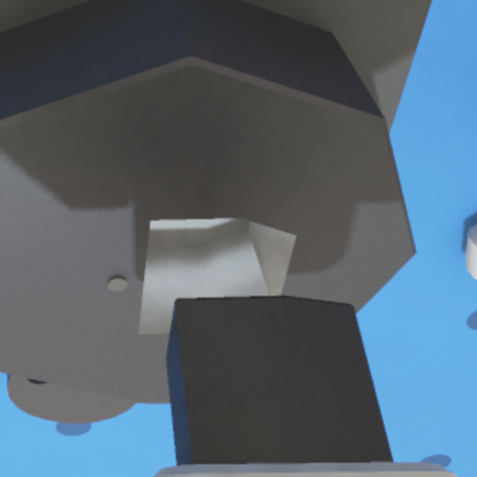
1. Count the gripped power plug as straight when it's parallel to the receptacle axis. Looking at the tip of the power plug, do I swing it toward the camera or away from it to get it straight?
Away

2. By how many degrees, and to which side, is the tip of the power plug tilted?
6.9° to the right

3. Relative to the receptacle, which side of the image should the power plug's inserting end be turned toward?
Left

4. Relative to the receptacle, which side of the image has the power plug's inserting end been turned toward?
Right

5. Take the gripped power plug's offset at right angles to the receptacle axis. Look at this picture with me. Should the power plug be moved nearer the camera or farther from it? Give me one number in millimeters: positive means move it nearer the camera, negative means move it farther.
-7.8 mm

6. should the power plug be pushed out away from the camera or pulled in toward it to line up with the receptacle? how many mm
pushed out away from the camera, 7.8 mm

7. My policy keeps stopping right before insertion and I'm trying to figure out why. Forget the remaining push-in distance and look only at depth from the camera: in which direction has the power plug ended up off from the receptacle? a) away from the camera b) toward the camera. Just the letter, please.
b

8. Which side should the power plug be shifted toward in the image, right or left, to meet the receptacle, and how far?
Left, 2.1 mm

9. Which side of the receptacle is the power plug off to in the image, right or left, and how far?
Right, 2.1 mm

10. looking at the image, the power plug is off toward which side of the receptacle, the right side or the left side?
the right side
